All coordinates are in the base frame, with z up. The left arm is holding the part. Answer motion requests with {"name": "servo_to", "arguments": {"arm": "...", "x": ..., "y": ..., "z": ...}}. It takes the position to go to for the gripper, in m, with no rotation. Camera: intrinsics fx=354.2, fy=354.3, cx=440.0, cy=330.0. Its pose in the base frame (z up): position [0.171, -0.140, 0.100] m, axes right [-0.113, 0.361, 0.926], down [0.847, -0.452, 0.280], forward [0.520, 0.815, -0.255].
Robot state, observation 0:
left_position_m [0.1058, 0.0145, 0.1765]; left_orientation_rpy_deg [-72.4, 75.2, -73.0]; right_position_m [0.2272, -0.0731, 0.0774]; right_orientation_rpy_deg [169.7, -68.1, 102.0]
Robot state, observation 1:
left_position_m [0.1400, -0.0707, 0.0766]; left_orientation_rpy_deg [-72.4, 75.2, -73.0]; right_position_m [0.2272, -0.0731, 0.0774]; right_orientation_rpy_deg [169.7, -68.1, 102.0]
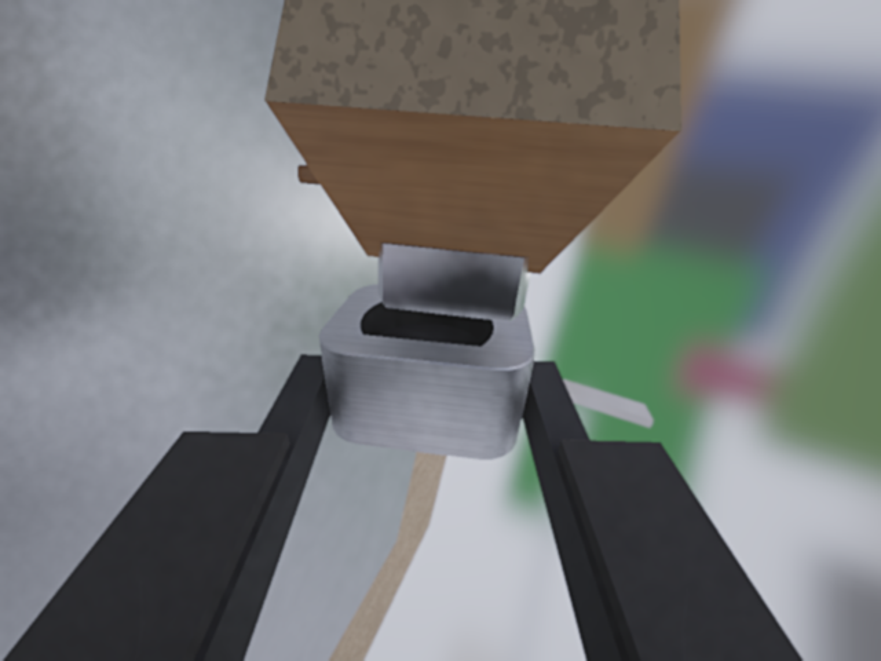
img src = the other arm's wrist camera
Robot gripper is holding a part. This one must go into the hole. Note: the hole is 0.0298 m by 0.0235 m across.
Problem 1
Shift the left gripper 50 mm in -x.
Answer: {"name": "servo_to", "arguments": {"arm": "left", "x": 0.0900, "y": -0.0707, "z": 0.0766}}

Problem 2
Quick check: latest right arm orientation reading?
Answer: [169.7, -68.1, 102.0]

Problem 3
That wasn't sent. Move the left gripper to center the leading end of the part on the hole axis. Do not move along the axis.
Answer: {"name": "servo_to", "arguments": {"arm": "left", "x": 0.1405, "y": -0.0684, "z": 0.0707}}
